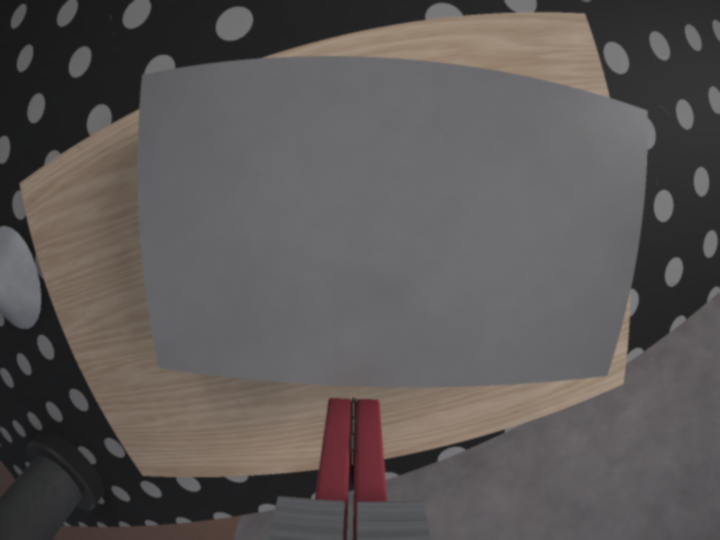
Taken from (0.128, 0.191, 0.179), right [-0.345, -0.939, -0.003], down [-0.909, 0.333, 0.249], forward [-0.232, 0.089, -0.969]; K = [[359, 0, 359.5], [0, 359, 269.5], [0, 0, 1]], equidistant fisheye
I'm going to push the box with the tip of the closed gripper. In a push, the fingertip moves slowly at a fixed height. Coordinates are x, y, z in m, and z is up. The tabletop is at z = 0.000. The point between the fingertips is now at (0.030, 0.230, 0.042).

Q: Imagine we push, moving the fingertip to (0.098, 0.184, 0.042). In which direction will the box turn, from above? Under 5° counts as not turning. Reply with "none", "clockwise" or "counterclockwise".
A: none
